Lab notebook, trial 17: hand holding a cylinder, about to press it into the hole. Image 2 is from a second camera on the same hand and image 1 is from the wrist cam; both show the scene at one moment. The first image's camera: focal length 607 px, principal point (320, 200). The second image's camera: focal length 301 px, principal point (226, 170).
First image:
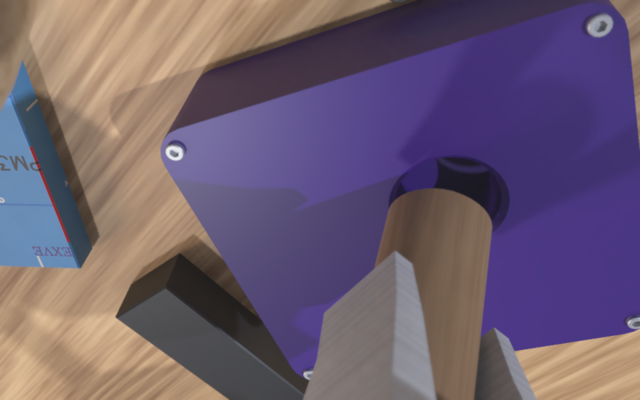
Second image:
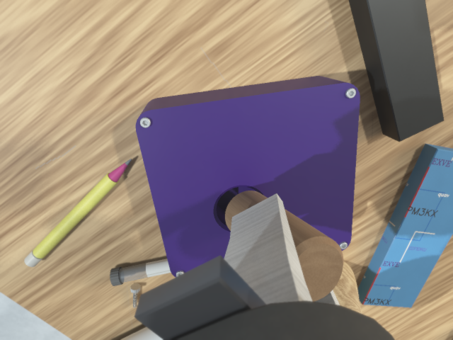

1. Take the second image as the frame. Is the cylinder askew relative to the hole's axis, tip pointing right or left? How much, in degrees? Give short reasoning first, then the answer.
Tip at (246, 212)
50 mm back along its center line: (294, 253)
If it were straight, that would be at (268, 276)
The difference has a component of 31.4 px right
At about 2.46 px/mm, that's 31.4 / 2.46 = 12.8 mm
Its back end leans asin(12.8 / 50) = 15° that way, so its tip points left
So: Left, 15 degrees
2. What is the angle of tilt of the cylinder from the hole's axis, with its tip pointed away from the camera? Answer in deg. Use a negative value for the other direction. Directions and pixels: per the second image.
6
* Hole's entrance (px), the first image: (448, 204)
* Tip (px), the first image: (439, 217)
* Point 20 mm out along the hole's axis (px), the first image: (454, 256)
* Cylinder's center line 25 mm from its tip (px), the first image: (425, 299)
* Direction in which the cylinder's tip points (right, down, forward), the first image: [0.26, -0.75, 0.61]
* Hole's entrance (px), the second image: (240, 209)
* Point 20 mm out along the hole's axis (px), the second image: (247, 229)
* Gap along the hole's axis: 4.1 mm
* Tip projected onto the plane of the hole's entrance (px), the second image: (245, 208)
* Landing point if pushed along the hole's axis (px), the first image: (438, 207)
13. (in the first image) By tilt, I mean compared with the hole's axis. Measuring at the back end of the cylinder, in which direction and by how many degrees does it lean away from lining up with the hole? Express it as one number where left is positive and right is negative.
+12°
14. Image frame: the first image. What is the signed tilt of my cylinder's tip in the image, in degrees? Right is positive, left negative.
12°
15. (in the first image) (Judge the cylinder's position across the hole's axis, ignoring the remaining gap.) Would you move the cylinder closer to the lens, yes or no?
Yes
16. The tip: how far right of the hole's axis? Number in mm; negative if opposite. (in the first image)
-2.5
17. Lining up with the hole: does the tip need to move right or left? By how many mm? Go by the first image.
Right, 2.5 mm
